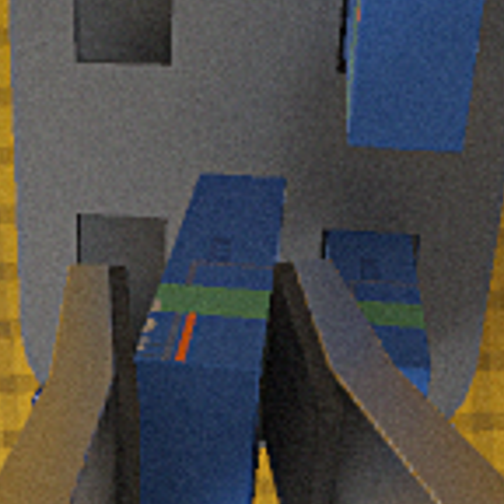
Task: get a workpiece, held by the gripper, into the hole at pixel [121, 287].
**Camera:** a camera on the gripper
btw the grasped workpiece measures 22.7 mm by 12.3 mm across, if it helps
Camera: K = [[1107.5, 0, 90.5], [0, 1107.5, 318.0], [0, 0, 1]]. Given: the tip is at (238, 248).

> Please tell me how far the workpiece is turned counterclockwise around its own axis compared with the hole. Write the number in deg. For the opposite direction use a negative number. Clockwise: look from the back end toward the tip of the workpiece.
0
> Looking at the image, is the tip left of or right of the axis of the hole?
right
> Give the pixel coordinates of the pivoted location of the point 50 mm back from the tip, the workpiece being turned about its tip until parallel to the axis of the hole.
(202, 417)
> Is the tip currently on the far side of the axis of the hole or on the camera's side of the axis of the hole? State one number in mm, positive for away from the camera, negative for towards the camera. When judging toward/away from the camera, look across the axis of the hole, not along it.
-17.7
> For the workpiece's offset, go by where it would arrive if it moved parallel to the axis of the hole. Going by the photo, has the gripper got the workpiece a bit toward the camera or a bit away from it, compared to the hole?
A bit toward the camera, 17.7 mm.
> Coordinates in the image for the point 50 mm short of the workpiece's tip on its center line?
(202, 417)
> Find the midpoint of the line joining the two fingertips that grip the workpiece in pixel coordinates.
(196, 350)
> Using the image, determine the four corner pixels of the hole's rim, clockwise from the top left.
(76, 212), (167, 218), (163, 358), (78, 351)
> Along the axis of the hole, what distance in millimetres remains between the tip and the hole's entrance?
11.4 mm
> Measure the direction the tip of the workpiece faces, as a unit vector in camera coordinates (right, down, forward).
[0.20, -0.42, 0.88]
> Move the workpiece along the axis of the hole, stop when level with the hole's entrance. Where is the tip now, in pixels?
(244, 221)
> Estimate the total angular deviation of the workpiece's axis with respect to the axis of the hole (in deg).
0°
